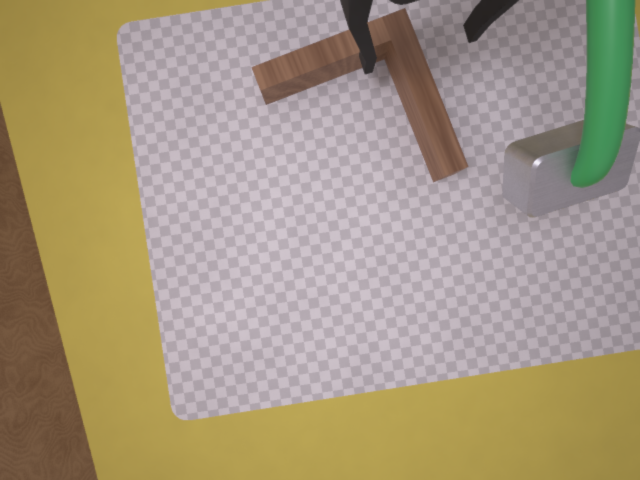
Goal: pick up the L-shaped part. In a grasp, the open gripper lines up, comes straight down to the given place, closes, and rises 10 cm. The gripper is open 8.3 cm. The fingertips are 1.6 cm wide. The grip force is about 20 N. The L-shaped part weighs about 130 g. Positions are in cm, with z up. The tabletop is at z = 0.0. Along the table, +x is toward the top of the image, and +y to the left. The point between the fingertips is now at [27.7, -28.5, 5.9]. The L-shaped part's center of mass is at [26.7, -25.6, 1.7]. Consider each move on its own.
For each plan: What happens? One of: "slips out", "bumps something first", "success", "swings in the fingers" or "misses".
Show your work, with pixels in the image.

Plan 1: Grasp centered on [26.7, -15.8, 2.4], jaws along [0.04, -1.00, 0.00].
Open fingertips: [225, 81] and [315, 78]
Their height above the table: 2.4 cm
Way in: a finger hits the L-shaped part at [315, 64].
Answer: bumps something first

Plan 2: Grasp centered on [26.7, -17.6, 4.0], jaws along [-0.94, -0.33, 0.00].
Open fingertips: [273, 26] and [304, 115]
Their height above the table: 4.0 cm
Way in: clear.
Between the pads: nothing. They close 0.6 cm short of it.
Answer: misses

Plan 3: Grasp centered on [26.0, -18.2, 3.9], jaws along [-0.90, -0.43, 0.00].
Open fingertips: [275, 37] and [316, 121]
Their height above the table: 3.9 cm
Way in: clear.
Between the pads: nothing. They close 0.5 cm short of it.
Answer: misses
